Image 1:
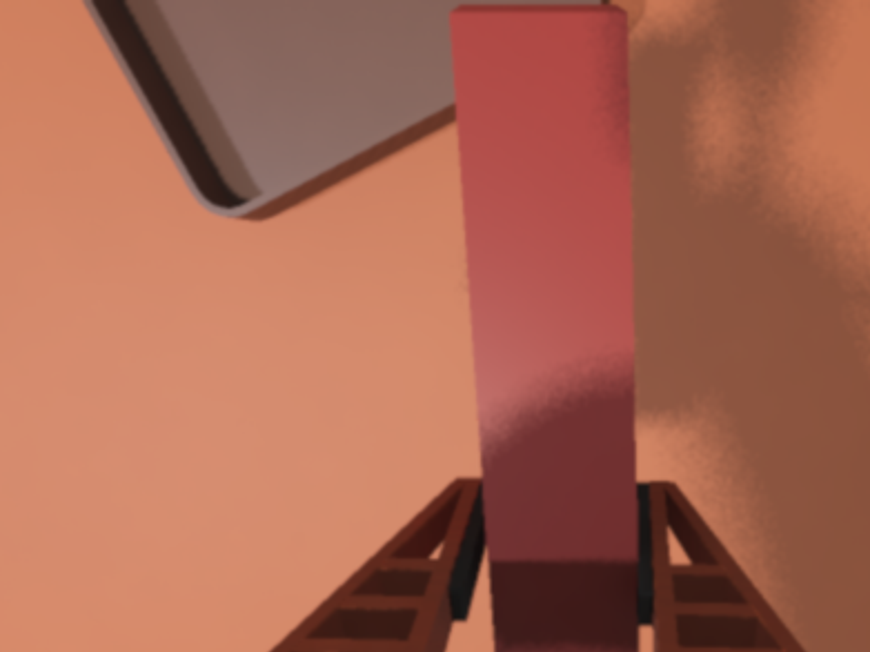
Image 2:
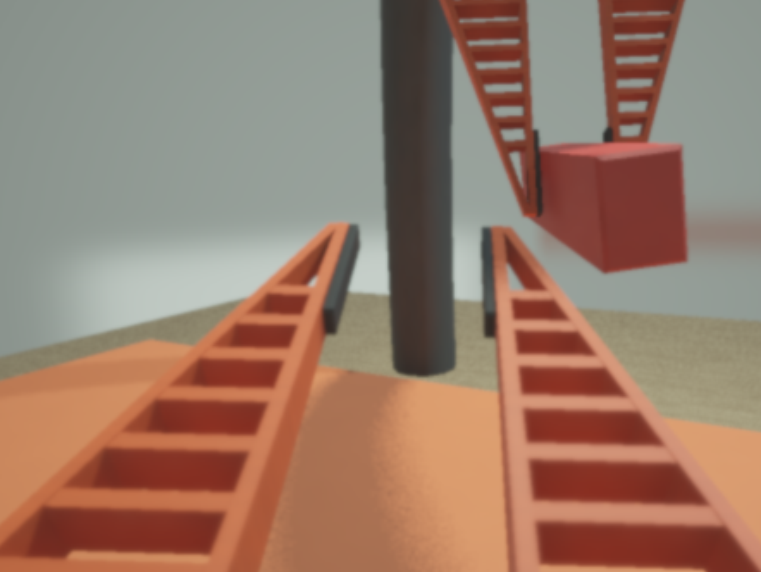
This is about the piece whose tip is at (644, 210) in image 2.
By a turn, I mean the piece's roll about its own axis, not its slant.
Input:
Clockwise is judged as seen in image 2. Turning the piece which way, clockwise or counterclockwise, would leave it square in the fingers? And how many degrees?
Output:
6° clockwise

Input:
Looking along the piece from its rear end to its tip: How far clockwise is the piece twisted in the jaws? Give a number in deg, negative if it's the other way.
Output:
6

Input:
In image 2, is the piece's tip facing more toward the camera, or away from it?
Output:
Toward
